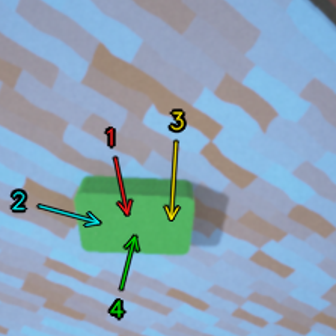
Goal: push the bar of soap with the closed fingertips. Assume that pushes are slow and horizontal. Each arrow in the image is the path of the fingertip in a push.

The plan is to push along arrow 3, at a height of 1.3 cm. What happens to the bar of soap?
It slides, and turns clockwise by about 30° (seen from above).
